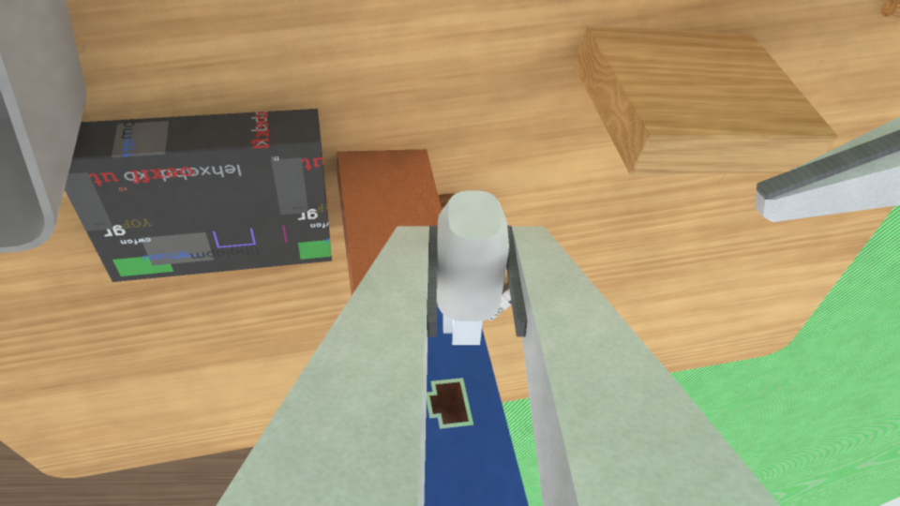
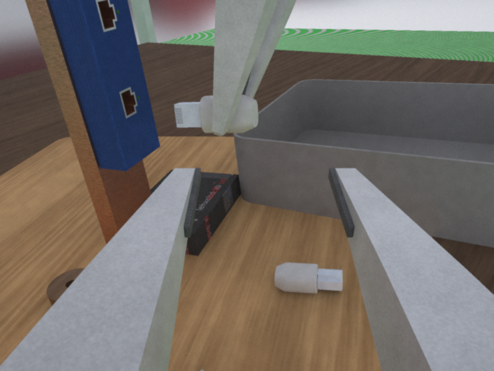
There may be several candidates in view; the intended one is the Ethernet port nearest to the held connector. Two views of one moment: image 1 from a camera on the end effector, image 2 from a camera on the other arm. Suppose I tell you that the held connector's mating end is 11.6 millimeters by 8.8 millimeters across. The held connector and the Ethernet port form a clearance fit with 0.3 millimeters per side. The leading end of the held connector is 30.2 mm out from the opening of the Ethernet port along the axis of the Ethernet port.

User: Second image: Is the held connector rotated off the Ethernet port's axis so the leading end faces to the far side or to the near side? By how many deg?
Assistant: 6 degrees to the near side

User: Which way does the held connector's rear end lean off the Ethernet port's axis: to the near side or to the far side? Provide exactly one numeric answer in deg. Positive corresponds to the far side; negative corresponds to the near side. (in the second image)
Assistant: 6

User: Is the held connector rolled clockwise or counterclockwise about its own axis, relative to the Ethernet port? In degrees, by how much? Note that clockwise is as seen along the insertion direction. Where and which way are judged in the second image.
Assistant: 10 degrees clockwise

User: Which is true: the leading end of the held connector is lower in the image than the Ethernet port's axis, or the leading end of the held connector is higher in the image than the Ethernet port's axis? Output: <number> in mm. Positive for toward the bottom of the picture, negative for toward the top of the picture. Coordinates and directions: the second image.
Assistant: 5

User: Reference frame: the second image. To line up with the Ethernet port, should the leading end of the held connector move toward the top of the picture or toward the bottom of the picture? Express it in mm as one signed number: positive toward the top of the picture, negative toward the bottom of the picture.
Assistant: 5

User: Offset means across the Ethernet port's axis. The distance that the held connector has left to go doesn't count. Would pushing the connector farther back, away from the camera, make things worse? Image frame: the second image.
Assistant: Yes

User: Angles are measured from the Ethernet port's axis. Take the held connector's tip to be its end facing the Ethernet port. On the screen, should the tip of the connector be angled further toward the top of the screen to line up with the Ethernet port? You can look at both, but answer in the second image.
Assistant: Yes

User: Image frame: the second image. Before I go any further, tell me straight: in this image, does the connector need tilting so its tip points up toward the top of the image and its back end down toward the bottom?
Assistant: Yes
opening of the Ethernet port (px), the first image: [451, 402]
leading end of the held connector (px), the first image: [465, 324]
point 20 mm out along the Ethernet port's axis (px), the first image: [462, 365]
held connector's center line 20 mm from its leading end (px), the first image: [469, 276]
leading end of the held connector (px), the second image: [178, 114]
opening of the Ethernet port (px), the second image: [128, 102]
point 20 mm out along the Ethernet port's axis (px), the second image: [159, 103]
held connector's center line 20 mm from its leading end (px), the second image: [214, 114]
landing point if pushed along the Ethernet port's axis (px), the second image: [130, 112]
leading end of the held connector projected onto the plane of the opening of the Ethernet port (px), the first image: [448, 384]
